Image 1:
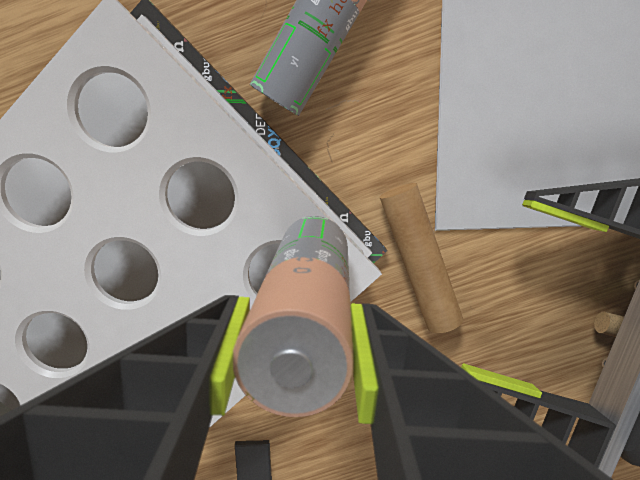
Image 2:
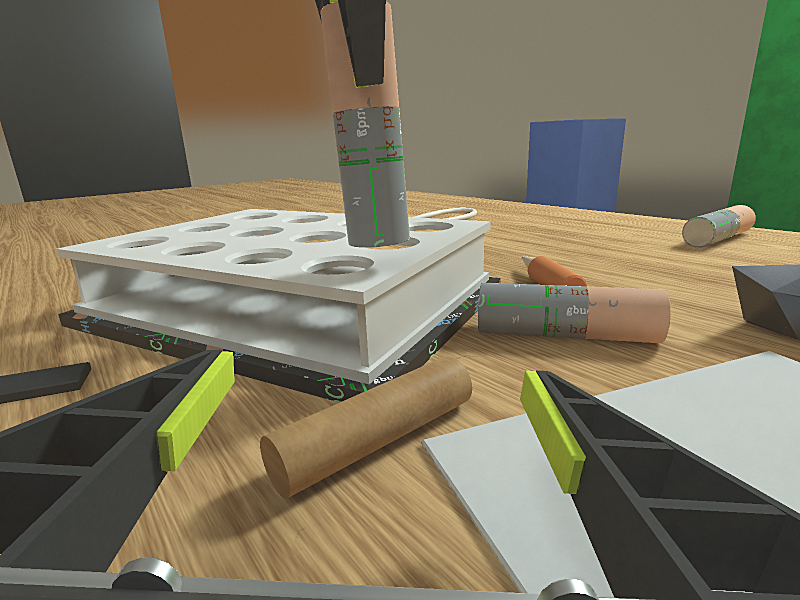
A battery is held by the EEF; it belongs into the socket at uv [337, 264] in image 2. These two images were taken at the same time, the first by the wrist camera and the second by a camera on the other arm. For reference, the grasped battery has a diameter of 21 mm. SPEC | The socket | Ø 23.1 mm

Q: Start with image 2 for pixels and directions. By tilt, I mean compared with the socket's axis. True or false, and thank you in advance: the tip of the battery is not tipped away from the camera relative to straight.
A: True
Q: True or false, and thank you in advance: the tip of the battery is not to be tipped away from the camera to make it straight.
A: False
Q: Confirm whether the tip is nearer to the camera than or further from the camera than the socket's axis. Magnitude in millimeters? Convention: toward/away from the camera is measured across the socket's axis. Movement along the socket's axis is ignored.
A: nearer, 8.6 mm
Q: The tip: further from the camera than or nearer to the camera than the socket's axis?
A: nearer
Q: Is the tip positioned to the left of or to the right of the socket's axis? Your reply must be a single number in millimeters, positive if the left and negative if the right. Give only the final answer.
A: -15.0
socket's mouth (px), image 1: (280, 276)
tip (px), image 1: (314, 247)
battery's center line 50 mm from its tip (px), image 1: (301, 315)
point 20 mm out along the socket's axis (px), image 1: (276, 297)
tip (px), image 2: (379, 241)
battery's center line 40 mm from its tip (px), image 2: (366, 116)
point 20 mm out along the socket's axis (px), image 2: (333, 208)
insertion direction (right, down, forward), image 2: [0.04, 0.94, 0.33]
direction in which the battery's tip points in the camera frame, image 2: [0.09, 0.95, 0.29]
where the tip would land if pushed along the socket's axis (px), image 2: (380, 268)
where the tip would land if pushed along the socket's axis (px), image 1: (314, 240)
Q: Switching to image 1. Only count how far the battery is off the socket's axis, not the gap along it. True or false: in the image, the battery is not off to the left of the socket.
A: True
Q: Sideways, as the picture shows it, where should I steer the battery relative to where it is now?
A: Further left
